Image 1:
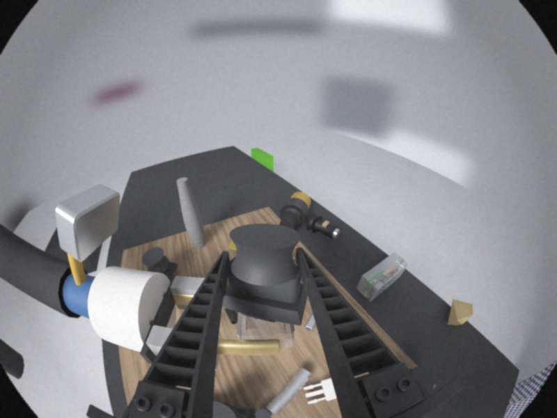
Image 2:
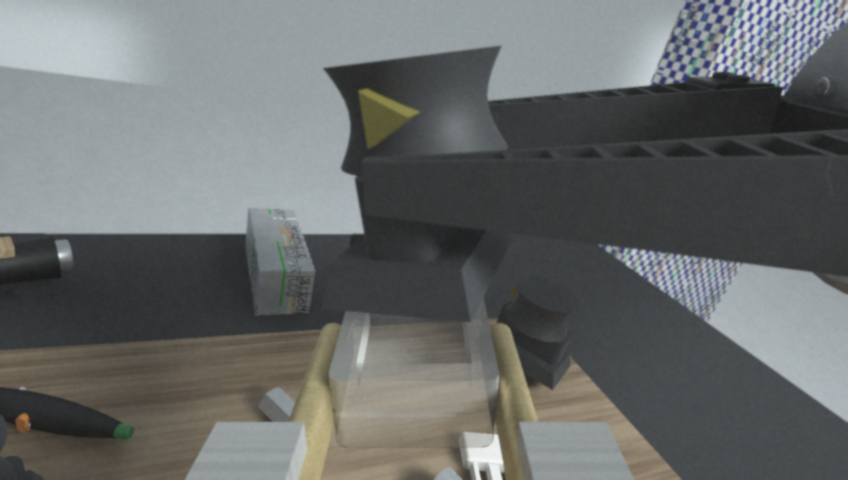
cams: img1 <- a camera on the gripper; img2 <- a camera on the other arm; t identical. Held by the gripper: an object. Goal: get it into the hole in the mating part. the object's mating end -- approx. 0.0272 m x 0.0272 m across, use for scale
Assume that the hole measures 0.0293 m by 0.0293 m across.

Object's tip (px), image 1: (263, 309)
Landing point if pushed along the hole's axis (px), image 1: (264, 320)
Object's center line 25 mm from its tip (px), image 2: (429, 199)
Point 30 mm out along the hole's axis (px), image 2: (414, 231)
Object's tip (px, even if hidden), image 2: (440, 288)
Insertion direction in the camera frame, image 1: [0.01, 0.93, 0.36]
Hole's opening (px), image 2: (415, 328)
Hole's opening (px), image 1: (264, 313)
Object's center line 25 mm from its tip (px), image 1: (263, 282)
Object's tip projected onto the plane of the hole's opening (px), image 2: (439, 330)
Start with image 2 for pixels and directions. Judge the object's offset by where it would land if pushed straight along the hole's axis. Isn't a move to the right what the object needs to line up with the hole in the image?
No
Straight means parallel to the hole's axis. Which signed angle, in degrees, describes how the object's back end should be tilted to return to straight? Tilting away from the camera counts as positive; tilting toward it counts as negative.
-3.9°
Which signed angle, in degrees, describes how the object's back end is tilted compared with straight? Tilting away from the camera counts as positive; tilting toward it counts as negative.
+3.9°
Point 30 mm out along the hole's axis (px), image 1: (262, 287)
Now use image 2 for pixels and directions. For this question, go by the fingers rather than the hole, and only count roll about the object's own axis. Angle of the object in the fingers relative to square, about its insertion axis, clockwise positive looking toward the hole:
+20.0°
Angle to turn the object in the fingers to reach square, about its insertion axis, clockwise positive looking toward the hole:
-20.0°
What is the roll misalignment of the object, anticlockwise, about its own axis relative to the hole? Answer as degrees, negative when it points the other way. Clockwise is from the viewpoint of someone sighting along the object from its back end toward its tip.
-20.2
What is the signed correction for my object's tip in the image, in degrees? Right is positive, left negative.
-6.8°
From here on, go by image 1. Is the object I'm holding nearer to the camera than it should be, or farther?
It's nearer than it should be.
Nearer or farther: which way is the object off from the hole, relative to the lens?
Nearer
